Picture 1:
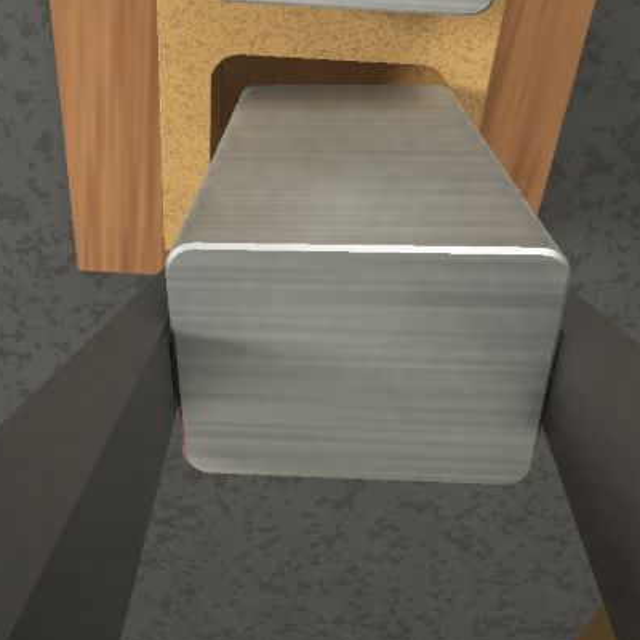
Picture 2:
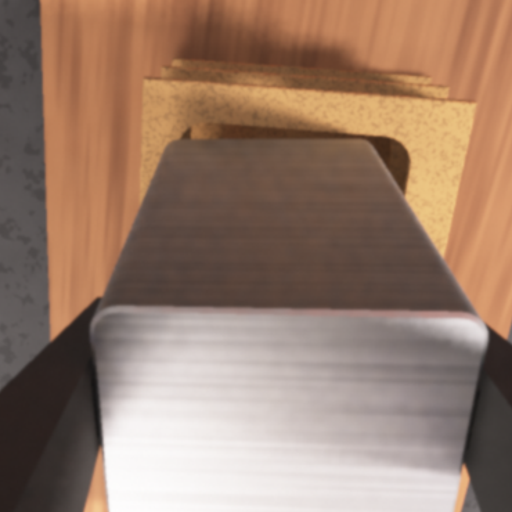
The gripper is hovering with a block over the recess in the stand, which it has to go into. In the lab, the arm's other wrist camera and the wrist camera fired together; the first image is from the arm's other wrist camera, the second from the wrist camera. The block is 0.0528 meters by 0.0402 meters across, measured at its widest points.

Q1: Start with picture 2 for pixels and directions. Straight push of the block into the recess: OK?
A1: No. Swing the block's back end 2 deg to the left and 3 deg toward the viewer, pivoting on its tip. Roll it 4 deg clockwise, as seen from its back end. Shift the block 5.1 mm to the right. Then guide it straight in.
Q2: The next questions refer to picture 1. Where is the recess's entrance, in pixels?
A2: (323, 149)
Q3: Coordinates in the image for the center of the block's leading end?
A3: (343, 162)
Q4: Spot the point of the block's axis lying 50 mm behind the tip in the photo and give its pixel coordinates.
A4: (350, 248)
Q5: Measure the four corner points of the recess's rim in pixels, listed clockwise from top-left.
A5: (210, 52), (453, 66), (423, 235), (209, 222)
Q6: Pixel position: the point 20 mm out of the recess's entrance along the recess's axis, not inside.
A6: (326, 181)
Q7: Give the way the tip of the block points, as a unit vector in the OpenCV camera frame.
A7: [0.07, -0.44, 0.90]
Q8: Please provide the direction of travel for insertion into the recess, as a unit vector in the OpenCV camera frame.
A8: [0.03, -0.49, 0.87]
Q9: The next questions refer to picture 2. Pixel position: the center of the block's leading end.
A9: (265, 214)
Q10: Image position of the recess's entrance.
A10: (285, 218)
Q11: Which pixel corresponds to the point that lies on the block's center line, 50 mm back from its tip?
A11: (271, 304)
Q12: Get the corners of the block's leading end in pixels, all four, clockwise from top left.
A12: (165, 140), (373, 140), (359, 282), (170, 280)
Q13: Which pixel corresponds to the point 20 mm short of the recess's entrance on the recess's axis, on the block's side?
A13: (286, 243)
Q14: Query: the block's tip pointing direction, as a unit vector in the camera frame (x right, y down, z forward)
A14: [0.07, -0.44, 0.90]
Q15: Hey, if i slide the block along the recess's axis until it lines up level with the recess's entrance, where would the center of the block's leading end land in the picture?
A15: (266, 210)
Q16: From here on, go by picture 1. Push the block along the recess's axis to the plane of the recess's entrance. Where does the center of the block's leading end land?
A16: (343, 156)
